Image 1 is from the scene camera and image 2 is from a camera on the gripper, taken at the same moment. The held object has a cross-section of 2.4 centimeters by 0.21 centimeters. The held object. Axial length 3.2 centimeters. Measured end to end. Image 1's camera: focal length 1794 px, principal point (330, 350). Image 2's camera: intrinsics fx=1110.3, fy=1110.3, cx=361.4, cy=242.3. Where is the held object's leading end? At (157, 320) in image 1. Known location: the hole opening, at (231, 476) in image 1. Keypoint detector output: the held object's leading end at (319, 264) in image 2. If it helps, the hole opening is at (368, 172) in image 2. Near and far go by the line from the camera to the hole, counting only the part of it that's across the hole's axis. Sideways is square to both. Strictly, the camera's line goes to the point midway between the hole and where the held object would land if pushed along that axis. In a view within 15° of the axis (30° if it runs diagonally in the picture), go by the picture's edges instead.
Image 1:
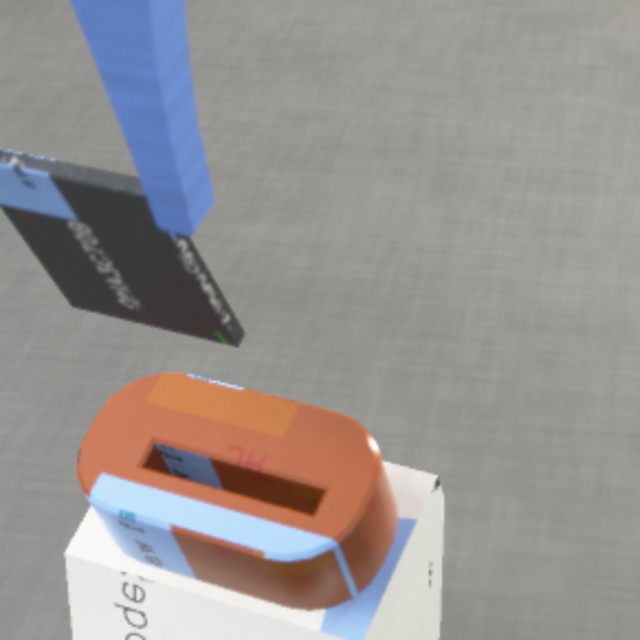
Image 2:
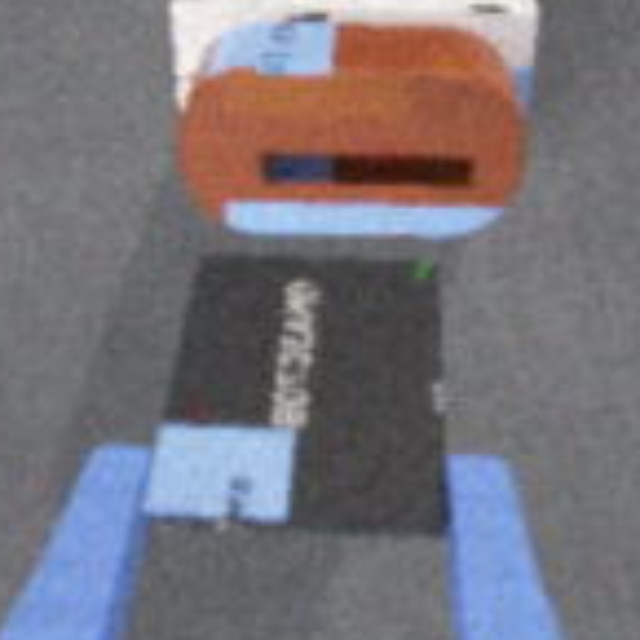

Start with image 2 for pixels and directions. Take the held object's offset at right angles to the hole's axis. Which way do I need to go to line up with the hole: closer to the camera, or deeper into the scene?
Deeper into the scene.

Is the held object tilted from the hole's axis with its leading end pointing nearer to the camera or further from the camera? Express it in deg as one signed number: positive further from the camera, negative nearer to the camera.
-6

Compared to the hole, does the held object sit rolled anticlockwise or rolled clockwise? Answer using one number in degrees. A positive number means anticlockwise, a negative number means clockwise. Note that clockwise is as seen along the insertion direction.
0

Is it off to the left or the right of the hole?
left

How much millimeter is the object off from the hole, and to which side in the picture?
5 mm to the left
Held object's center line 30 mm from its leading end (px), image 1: (65, 179)
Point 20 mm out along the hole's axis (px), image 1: (192, 391)
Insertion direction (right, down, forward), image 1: [0.20, 0.58, 0.79]
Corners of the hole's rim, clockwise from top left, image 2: (263, 155), (475, 160), (472, 189), (263, 184)
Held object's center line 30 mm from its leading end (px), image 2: (298, 505)
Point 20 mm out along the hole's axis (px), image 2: (367, 262)
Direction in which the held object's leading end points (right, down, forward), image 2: [0.03, -0.63, 0.78]
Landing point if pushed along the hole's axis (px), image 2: (328, 139)
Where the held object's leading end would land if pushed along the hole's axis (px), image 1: (213, 440)
